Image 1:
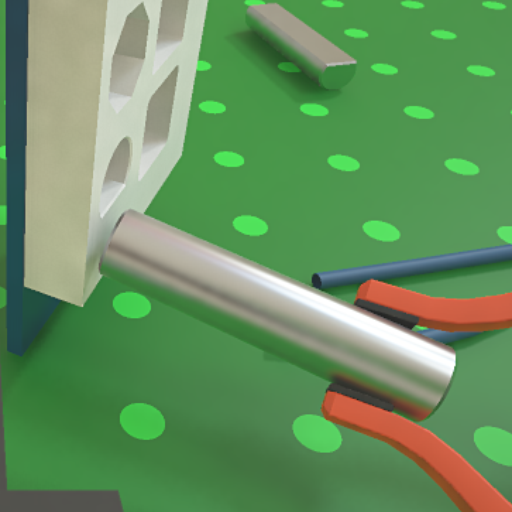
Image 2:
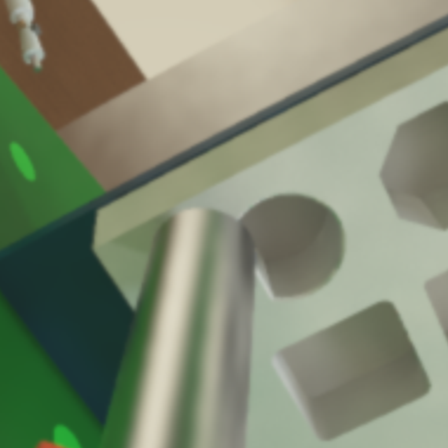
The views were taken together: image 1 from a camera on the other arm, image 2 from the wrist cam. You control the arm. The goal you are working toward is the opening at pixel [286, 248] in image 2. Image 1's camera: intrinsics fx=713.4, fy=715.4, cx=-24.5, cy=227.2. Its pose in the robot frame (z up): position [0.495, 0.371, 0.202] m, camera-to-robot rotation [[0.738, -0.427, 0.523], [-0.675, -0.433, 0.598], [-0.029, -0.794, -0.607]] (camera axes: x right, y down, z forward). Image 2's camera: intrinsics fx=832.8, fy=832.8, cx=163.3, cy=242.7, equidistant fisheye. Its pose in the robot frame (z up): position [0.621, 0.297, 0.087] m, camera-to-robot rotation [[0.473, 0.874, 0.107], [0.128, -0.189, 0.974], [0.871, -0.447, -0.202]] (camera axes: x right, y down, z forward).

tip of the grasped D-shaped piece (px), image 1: [112, 240]
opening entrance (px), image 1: [116, 178]
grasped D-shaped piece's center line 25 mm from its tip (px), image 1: [186, 273]
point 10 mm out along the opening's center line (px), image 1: [146, 186]
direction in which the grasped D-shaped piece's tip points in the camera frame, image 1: [-0.86, -0.41, 0.31]
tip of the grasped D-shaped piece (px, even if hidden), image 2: [204, 252]
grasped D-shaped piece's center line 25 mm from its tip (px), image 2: [194, 318]
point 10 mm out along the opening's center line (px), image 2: [293, 269]
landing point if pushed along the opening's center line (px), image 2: [202, 243]
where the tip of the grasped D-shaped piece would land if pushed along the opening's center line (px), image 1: [99, 236]
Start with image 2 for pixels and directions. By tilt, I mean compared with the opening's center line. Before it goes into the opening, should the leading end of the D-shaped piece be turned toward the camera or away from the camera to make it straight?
away
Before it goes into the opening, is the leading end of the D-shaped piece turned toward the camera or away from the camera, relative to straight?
toward
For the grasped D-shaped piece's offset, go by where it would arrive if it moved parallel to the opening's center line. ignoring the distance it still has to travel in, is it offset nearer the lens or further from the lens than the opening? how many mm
nearer the lens, 6.3 mm
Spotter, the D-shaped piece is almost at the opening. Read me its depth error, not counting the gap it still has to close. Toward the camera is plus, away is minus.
+6.3 mm
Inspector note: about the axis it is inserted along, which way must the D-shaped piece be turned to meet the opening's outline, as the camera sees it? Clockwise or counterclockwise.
clockwise
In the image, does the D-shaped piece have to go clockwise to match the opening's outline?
Yes.
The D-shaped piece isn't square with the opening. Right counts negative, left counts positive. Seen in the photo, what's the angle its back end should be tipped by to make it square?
-9°
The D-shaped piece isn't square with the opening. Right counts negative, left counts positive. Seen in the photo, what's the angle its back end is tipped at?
9°
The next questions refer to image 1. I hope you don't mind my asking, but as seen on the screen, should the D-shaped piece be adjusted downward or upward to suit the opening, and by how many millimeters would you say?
Upward, 19.3 mm
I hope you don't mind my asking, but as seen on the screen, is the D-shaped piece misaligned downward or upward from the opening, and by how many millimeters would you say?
Downward, 19.3 mm
